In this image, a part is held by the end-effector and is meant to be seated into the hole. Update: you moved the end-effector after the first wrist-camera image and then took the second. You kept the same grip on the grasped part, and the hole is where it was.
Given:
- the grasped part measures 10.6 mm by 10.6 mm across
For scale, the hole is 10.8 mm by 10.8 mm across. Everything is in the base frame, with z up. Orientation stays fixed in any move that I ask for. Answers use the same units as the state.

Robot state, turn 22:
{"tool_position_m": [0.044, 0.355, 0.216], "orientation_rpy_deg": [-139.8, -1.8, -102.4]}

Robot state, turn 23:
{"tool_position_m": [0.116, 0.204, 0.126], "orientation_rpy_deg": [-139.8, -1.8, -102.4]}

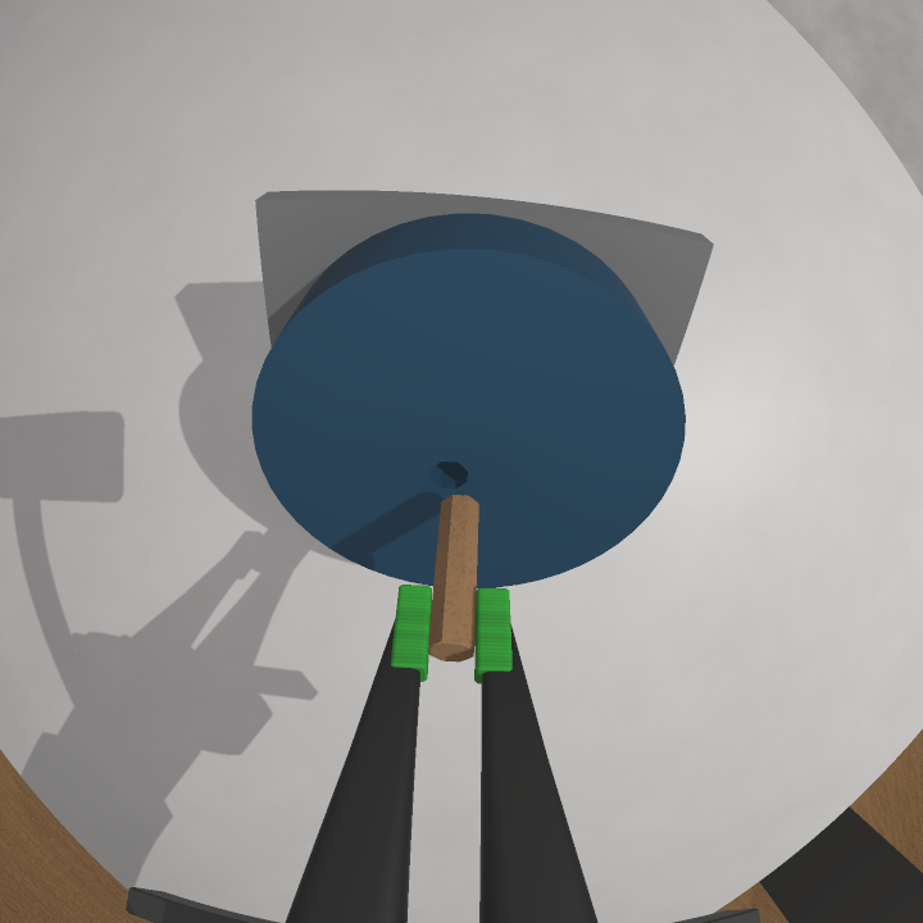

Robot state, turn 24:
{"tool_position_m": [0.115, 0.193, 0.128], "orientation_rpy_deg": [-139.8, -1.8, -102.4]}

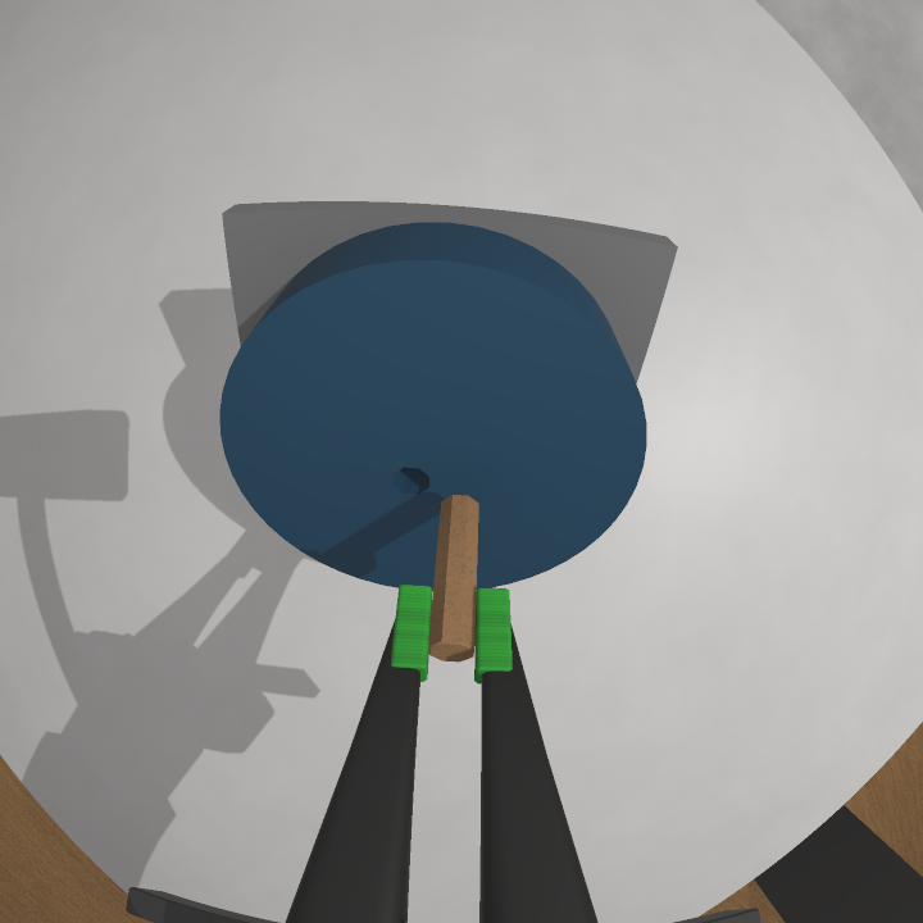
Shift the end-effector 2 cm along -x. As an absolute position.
[0.095, 0.193, 0.128]
